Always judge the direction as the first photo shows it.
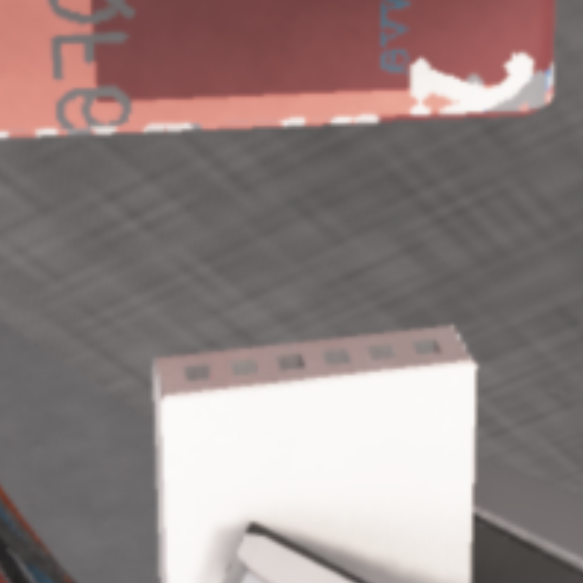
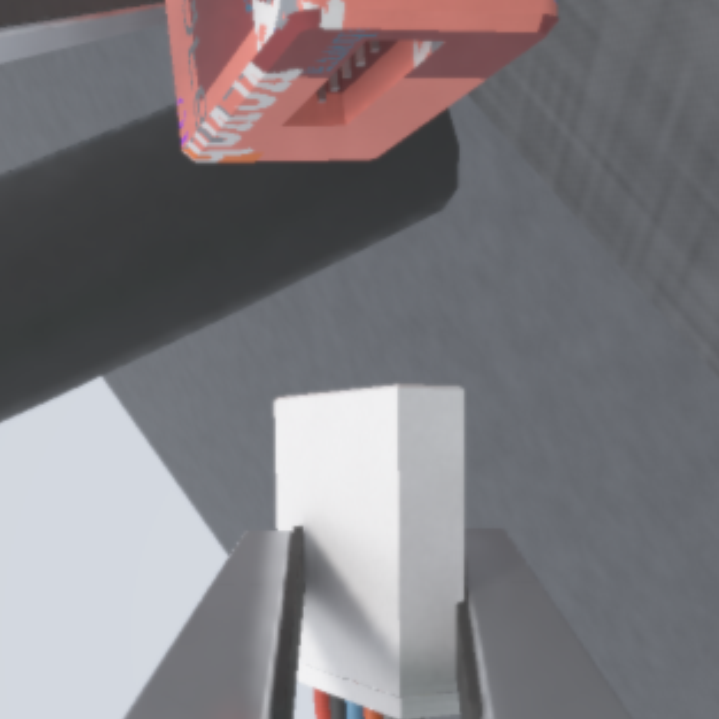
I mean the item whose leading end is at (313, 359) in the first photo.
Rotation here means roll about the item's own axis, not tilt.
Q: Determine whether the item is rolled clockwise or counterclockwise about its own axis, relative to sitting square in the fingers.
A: counterclockwise

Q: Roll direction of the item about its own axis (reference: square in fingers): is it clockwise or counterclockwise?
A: counterclockwise
